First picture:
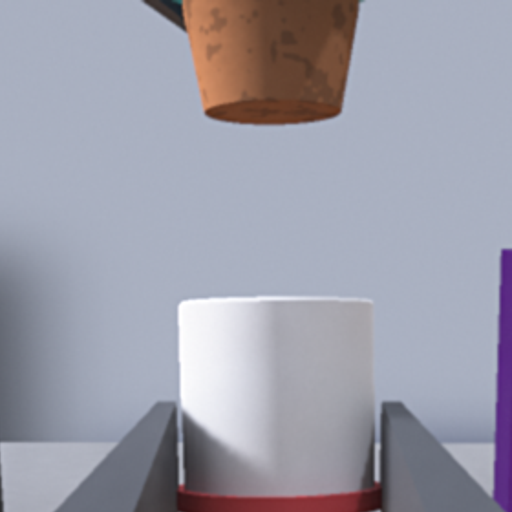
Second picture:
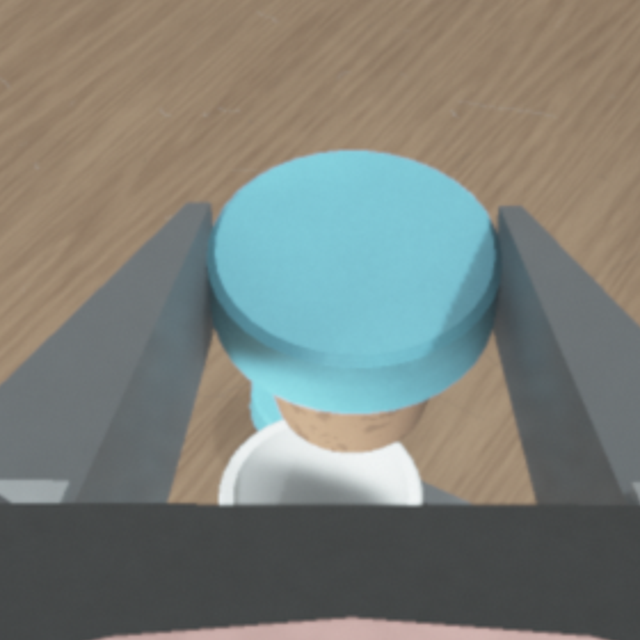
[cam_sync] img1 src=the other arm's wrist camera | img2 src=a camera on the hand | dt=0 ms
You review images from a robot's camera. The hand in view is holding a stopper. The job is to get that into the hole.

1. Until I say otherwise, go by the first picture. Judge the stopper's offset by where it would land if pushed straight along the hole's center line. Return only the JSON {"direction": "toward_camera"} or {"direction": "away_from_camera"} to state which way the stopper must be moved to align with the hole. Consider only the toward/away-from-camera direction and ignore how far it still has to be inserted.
{"direction": "away_from_camera"}
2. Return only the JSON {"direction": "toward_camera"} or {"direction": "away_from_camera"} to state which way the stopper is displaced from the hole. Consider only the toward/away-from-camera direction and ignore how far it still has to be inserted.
{"direction": "toward_camera"}
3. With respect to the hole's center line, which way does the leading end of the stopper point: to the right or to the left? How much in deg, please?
0°
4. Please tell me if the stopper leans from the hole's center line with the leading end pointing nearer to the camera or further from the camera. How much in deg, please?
1° further
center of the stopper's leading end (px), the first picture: [273, 112]
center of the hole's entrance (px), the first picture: [276, 302]
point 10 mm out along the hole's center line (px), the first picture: [275, 233]
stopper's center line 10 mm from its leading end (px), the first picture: [271, 39]
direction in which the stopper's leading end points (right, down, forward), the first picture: [0.01, 0.99, 0.15]
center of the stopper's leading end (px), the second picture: [351, 392]
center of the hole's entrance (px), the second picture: [321, 492]
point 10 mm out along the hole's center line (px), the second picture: [320, 451]
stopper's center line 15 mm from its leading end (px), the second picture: [353, 317]
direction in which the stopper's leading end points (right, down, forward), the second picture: [-0.05, 0.66, 0.75]
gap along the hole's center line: 26 mm
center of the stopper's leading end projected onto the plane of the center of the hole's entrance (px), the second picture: [350, 506]
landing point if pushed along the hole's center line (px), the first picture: [275, 300]
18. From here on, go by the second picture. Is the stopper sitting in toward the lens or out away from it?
in
